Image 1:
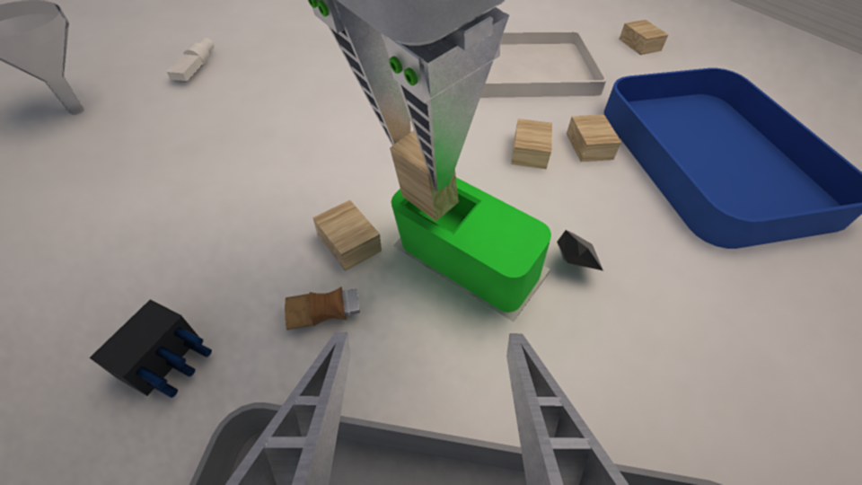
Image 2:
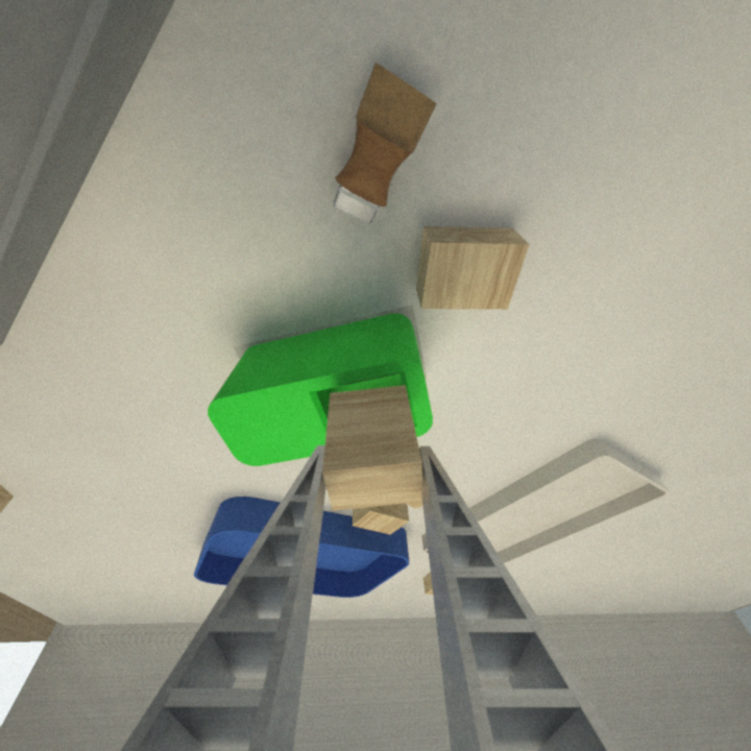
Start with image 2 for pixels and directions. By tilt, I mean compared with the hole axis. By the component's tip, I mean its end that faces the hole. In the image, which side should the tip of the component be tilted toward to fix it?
Right
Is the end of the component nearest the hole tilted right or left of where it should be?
left
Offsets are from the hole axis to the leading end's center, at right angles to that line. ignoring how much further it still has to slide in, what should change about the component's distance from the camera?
make it farther
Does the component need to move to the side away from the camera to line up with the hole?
Yes
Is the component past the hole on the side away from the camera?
No
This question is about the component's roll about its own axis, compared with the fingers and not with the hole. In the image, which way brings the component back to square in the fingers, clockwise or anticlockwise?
clockwise
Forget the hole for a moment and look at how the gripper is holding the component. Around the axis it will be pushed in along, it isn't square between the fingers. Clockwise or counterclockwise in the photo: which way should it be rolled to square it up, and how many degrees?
clockwise, 6 degrees
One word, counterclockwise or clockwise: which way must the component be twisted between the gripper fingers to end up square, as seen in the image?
clockwise
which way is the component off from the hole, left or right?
right
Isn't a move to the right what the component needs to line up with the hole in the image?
No
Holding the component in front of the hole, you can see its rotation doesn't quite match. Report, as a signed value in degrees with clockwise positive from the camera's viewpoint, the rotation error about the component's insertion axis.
+8 degrees
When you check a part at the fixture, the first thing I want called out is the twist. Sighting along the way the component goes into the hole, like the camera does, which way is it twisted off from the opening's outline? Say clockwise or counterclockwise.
clockwise
